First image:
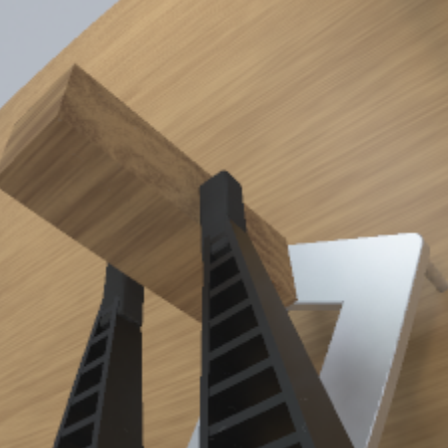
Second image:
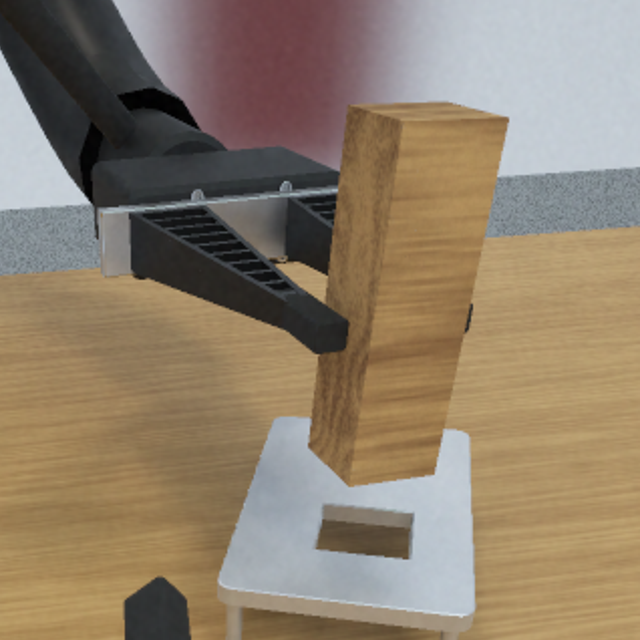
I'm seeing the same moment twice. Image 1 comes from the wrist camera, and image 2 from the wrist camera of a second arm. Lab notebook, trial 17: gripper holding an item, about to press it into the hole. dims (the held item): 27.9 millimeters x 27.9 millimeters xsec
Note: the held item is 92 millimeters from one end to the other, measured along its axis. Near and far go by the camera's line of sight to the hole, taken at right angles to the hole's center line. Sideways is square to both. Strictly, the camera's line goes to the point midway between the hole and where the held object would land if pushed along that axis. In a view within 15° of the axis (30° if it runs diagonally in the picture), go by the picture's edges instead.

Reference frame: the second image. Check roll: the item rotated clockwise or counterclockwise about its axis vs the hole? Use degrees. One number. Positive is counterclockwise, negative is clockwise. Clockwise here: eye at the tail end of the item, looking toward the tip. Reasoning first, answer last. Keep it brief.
Across its tip, its midline runs from [327, 466] to [410, 455]
Matched to the hole, that would run from [323, 455] to [416, 466]
So it's rolled about 31° counterclockwise
Answer: +31
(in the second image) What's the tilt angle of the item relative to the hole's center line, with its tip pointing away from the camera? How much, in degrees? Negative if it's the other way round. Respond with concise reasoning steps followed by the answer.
Tip at [369, 460]
50 mm back along its center line: [397, 289]
If it were straight, that would be at [391, 290]
The difference has a component of 1.3 px away from the camera
At about 1.16 px/mm, that's 1.3 / 1.16 = 1.1 mm
Its tail end leans asin(1.1 / 50) = 1° that way, so its tip points toward the camera
Answer: -1
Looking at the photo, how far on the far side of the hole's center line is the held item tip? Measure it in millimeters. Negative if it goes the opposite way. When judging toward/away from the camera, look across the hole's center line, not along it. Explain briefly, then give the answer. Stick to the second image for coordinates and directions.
The second image: tip at [369, 460], hole at [365, 529]
The first image: tip at [258, 289], hole at [297, 339]
Let g be the gap along the axis, d the offset away from the second image's camera, and s the offset to the right in the second image
s ≈ -1.4 mm
In the second image it looks 20.6 mm out along the axis: 0.86 g + 0.5 d = 20.6
In the first image it looks -5.3 mm across the axis (down is positive): 0.9 d + 0.45 s = -5.3
Solving: g = 27.0 mm, d = -5.2 mm
Answer: -5.2
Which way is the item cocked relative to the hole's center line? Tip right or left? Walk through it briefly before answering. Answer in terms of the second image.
Tip at [369, 460]
50 mm back along its center line: [397, 289]
If it were straight, that would be at [391, 290]
The difference has a component of 5.4 px right
At about 3.8 px/mm, that's 5.4 / 3.8 = 1.4 mm
Its tail end leans asin(1.4 / 50) = 2° that way, so its tip points left
Answer: left
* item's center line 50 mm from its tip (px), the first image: [147, 206]
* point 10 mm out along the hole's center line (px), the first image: [280, 326]
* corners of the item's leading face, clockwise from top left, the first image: [224, 279], [286, 238], [297, 300], [229, 341]
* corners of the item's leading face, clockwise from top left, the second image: [307, 447], [388, 436], [434, 475], [348, 487]
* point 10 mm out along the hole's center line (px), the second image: [368, 502]
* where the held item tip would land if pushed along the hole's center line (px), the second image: [359, 537]
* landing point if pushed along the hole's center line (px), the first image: [304, 326]
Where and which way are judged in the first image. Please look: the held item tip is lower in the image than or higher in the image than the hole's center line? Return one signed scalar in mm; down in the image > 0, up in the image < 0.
-5.3
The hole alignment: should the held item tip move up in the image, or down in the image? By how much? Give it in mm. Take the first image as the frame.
down, 5.3 mm
